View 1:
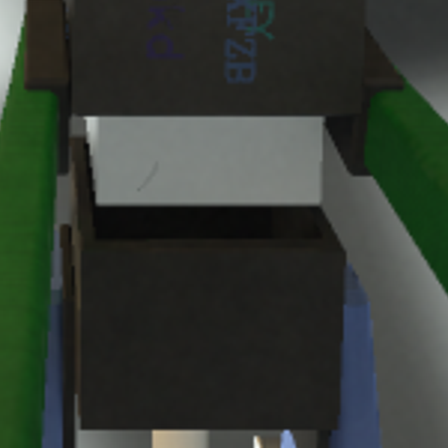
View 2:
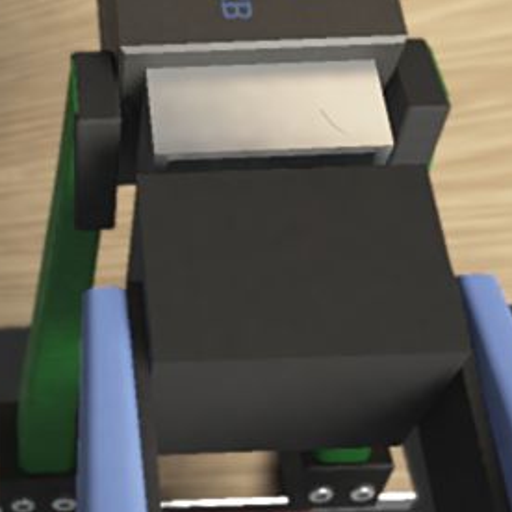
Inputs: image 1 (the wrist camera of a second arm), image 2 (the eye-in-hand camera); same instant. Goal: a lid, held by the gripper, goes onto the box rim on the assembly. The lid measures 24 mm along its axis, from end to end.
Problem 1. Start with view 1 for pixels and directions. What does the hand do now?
It's lined up and straight, so slide it straight on.
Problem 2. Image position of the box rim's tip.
(192, 155)
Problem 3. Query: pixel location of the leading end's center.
(192, 186)
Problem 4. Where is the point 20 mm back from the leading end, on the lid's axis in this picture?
(190, 320)
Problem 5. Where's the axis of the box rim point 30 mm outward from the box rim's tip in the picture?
(187, 357)
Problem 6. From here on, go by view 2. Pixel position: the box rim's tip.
(258, 202)
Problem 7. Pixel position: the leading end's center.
(261, 231)
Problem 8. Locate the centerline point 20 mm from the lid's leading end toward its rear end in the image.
(283, 376)
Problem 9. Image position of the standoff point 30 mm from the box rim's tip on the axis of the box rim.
(291, 420)
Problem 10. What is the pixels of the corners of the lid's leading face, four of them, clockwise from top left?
(136, 172), (426, 161), (366, 281), (124, 289)
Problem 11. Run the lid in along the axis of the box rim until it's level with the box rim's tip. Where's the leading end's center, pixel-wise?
(257, 201)
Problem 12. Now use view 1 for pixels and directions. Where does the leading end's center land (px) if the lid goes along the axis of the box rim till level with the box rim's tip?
(193, 155)
